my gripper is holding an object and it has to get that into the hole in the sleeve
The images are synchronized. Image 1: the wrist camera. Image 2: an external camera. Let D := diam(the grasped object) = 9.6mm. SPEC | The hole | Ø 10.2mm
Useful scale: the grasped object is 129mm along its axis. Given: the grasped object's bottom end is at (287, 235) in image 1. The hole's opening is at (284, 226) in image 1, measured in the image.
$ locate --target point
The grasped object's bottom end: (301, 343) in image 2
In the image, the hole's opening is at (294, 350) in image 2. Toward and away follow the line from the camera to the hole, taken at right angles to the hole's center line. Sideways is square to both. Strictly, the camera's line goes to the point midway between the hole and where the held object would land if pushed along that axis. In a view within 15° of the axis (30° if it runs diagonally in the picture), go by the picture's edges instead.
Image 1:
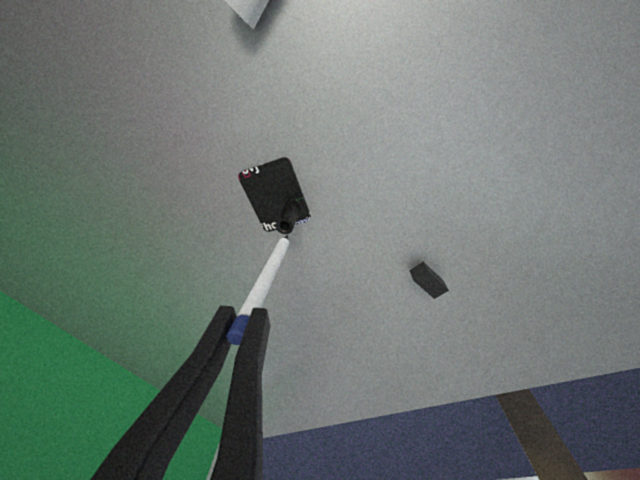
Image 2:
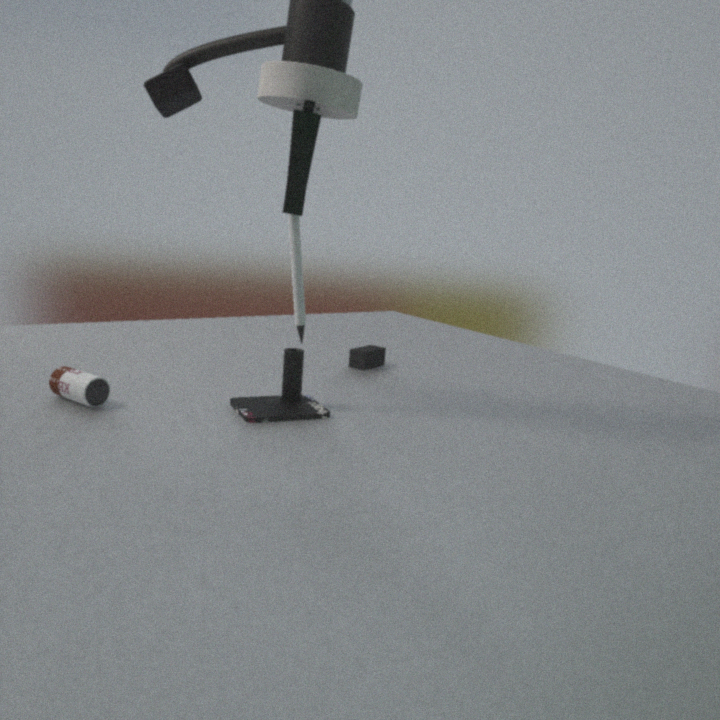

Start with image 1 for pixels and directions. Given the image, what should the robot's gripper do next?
Swing the object's back end 3° right and 6° to the far side, pivoting on its leading end. Move the object 6 mm left and 5 mm to the near side. Then guide it straight in.
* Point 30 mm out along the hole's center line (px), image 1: (277, 242)
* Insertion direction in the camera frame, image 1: [0.07, -0.51, 0.85]
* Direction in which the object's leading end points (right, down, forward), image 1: [0.07, -0.41, 0.91]
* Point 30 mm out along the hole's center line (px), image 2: (296, 317)
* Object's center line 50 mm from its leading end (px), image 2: (298, 289)
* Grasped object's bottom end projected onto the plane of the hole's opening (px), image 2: (301, 349)
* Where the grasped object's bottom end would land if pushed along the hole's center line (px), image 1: (288, 232)
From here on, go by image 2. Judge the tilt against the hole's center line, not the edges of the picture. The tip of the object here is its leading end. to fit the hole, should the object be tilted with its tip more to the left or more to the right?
left
